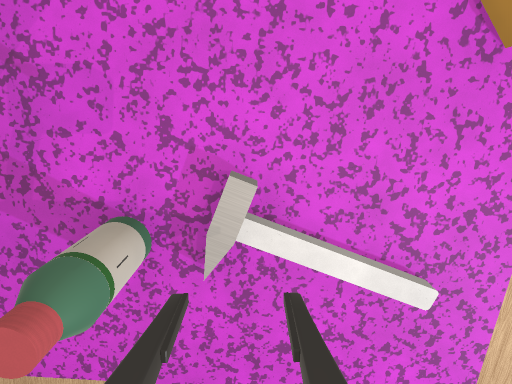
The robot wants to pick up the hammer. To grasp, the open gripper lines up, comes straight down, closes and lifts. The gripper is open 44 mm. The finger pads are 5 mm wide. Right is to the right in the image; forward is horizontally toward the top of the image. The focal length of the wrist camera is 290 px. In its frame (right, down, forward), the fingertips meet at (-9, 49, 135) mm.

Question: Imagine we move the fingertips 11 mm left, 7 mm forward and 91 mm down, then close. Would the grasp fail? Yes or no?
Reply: Yes
